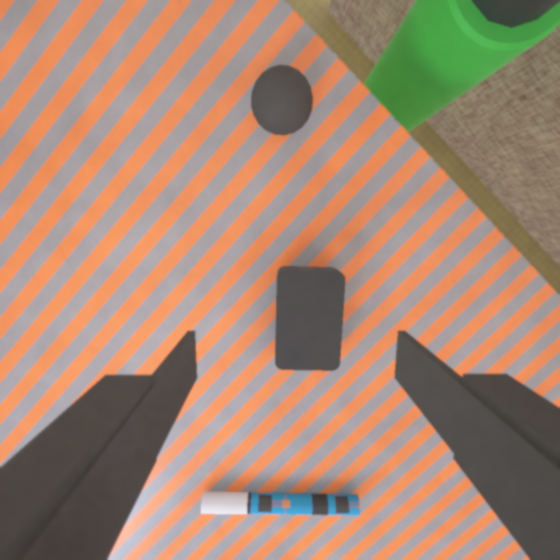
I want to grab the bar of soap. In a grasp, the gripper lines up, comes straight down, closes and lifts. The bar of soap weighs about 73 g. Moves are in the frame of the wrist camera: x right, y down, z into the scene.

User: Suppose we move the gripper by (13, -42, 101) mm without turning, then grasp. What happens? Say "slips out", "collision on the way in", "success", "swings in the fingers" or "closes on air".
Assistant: success

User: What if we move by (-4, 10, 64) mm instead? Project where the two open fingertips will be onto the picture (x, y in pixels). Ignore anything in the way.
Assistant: (216, 346) and (353, 346)

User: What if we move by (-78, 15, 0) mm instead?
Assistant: (26, 387) and (226, 387)
